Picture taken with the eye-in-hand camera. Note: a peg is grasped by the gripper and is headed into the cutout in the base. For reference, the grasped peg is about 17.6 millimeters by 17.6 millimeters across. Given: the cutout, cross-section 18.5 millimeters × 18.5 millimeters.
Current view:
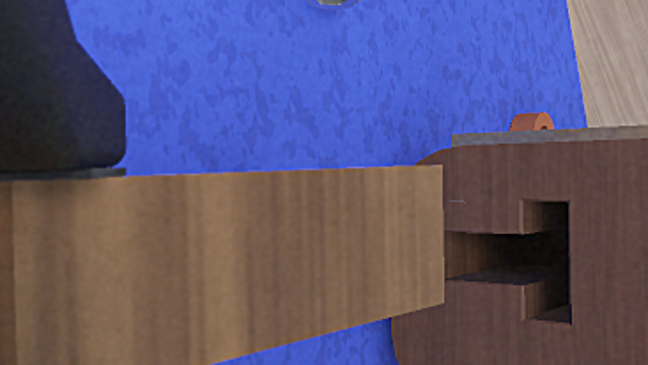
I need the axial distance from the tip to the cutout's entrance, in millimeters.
36 mm

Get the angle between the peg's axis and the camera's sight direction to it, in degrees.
26 deg

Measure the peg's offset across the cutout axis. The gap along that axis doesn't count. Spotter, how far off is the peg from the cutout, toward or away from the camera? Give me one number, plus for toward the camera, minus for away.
-1 mm

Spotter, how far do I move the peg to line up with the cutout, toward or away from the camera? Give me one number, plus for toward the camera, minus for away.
+1 mm

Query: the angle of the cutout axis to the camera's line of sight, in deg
21 deg

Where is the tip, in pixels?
(375, 231)

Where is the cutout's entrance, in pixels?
(501, 259)

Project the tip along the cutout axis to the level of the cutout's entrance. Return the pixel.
(483, 217)
